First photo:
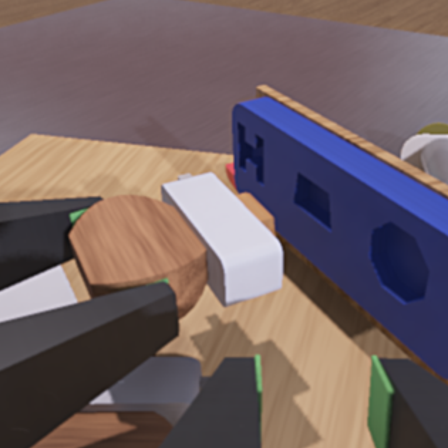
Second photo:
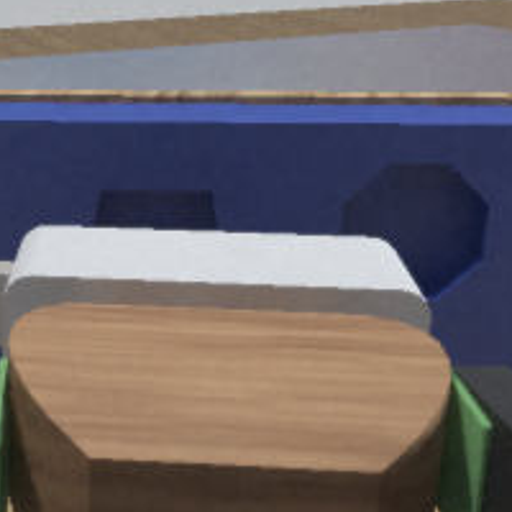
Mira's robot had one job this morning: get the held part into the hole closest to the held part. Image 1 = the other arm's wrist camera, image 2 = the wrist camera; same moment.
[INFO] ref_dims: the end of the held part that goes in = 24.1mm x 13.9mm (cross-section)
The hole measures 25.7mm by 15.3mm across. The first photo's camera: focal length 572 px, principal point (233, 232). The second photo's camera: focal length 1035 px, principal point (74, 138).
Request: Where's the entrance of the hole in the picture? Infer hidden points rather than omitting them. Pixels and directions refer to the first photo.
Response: (312, 200)

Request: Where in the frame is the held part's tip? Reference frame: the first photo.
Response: (260, 221)

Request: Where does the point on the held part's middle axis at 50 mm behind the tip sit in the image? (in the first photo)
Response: (123, 261)

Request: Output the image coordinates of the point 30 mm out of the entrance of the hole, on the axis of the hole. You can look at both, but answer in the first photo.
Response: (243, 222)

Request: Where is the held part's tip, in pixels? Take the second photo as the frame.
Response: (202, 272)

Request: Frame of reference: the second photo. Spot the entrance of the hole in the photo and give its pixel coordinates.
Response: (155, 230)

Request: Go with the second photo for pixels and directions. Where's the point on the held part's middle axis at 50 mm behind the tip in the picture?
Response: (223, 444)

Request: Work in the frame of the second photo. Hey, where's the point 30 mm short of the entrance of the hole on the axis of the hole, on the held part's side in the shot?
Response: (164, 297)

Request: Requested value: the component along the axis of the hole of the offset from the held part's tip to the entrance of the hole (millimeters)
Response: 26.3 mm

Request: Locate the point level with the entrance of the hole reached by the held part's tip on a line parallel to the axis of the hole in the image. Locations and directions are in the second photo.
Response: (189, 216)

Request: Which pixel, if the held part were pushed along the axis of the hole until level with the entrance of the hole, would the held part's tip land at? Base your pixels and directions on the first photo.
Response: (322, 200)

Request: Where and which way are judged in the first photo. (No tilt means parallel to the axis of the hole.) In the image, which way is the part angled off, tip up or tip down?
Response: Tip down

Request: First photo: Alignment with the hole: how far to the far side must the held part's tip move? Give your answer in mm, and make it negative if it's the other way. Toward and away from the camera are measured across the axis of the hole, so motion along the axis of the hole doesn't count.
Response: 6.6

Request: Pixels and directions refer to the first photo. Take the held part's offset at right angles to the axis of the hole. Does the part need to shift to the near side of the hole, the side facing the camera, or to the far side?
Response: far

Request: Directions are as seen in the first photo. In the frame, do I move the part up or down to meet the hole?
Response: up

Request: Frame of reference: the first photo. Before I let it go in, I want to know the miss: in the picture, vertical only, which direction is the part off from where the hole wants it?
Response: Down

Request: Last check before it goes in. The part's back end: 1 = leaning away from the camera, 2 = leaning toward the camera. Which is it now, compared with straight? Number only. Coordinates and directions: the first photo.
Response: 1

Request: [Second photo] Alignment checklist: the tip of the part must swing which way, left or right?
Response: left

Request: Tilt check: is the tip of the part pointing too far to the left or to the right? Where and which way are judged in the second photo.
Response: right
